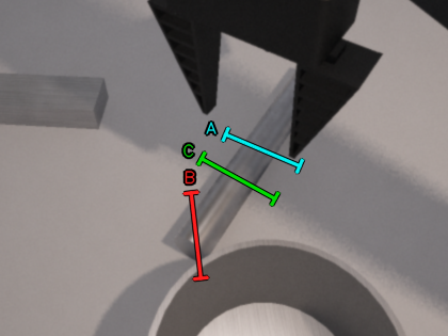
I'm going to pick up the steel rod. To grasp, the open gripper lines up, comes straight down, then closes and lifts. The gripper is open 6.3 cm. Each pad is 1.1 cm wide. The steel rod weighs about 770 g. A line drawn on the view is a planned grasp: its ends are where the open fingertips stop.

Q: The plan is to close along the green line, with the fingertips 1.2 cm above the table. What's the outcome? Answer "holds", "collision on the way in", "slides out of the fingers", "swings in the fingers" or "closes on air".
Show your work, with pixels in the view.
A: Open fingertips: (201, 158) and (274, 198)
Way in: clear.
The fingers overlap it by 1.3 cm from their tips.
Width at the pads: 2.5 cm
Once gripped, the pads press on it head-on.
Weight: about 770 g
Center of mass: (261, 146), 3.4 cm horizontally from the middle of where it's gripped
That's more twist than the pads can resist.
Answer: swings in the fingers
